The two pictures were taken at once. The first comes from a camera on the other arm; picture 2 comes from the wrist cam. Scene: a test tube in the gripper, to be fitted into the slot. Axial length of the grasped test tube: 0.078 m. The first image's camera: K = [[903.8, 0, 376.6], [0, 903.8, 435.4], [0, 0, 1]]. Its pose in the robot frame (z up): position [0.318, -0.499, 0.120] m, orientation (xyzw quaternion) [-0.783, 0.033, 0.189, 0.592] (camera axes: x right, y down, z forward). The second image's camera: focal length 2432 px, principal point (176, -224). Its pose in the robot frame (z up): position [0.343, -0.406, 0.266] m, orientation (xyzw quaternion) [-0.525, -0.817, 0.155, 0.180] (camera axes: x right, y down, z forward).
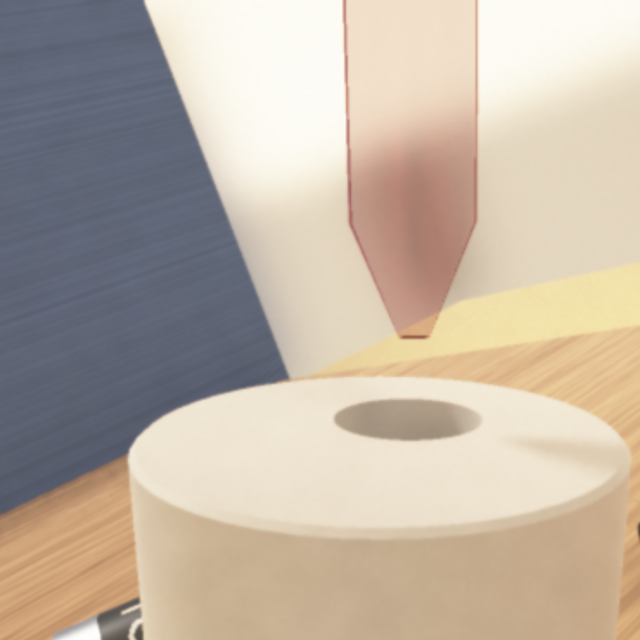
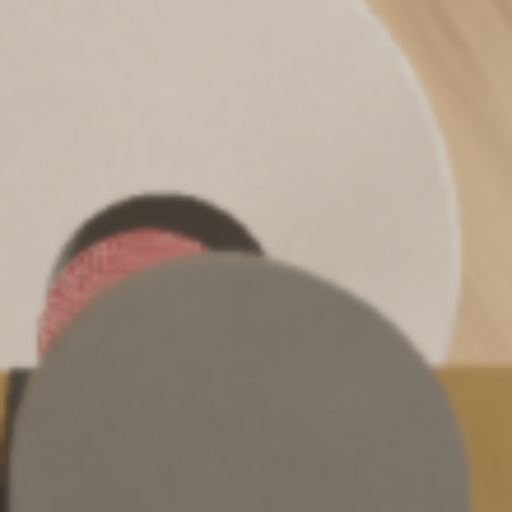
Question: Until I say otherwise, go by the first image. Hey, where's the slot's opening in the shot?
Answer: (407, 418)
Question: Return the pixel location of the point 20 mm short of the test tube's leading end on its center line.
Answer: (411, 142)
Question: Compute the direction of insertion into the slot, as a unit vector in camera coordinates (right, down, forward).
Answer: [0.00, 0.95, 0.30]
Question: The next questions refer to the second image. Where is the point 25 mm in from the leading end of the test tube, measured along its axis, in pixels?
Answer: (158, 360)
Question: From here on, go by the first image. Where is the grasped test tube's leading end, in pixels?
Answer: (414, 337)
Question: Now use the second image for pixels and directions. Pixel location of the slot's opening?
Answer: (162, 312)
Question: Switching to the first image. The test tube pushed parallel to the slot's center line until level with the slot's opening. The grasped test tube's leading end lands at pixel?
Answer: (413, 421)
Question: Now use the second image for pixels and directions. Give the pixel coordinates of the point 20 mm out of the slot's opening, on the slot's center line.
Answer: (158, 337)
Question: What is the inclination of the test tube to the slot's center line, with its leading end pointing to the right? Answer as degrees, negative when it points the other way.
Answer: -3.9
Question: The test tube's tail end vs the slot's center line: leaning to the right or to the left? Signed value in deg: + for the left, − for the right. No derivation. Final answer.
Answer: -3.9
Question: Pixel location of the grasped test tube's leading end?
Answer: (138, 326)
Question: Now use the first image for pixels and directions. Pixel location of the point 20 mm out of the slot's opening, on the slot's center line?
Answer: (409, 236)
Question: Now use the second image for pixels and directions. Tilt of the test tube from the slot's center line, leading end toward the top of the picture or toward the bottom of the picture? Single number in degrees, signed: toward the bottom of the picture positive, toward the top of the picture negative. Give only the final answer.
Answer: 0.3
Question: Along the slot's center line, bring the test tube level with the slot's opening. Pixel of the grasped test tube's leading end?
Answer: (141, 315)
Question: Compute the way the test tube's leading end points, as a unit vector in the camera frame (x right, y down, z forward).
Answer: [-0.06, 0.15, 0.99]
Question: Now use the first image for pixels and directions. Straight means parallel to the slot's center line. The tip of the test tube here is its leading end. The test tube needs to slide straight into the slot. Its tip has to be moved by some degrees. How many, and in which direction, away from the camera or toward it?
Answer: 3.7 degrees, away from the camera.
